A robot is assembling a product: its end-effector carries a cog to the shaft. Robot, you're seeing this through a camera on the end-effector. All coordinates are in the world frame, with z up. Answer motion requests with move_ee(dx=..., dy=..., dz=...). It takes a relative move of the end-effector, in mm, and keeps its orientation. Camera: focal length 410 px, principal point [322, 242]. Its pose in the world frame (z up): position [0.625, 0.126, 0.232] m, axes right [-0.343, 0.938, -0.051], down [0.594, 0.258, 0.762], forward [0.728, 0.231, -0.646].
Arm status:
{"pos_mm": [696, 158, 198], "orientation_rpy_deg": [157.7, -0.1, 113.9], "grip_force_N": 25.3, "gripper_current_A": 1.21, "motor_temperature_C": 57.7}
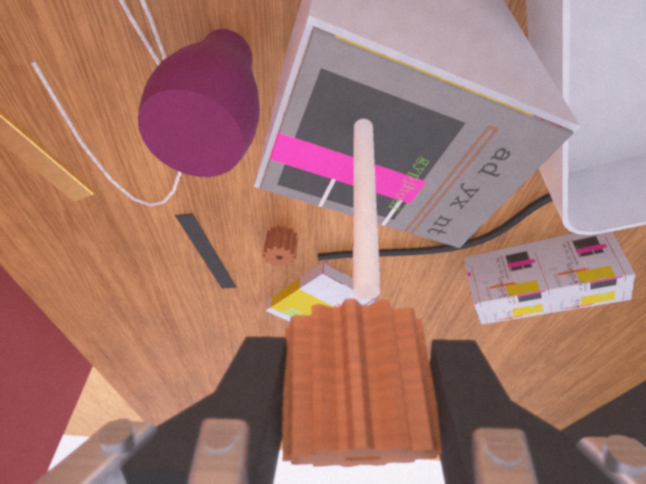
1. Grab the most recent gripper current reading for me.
1.21 A
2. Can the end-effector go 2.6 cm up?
move_ee(dx=0, dy=0, dz=26)
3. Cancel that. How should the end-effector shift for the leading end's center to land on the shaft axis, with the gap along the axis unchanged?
move_ee(dx=1, dy=4, dz=0)
